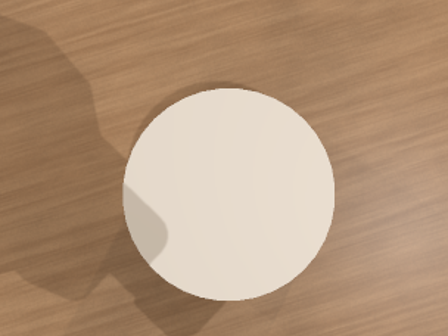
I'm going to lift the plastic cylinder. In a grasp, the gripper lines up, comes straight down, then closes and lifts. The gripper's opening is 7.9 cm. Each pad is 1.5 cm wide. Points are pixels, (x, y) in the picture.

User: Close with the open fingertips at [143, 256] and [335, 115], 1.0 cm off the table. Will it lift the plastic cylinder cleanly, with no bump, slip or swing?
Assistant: Yes.
